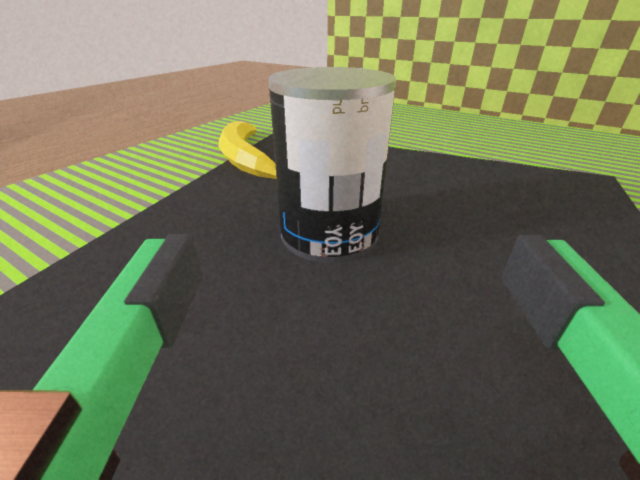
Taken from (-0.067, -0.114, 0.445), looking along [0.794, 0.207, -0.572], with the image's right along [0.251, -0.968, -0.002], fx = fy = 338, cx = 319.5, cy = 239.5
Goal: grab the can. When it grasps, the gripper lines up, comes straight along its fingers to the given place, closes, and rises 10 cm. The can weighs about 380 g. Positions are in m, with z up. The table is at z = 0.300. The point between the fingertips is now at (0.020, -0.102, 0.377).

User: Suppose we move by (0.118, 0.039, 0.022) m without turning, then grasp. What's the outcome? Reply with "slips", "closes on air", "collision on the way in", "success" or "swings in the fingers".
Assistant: success

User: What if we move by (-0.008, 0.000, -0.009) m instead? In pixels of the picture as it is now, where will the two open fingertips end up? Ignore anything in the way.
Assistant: (190, 293) and (504, 294)

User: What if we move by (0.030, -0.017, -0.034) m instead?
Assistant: (284, 283) and (512, 284)
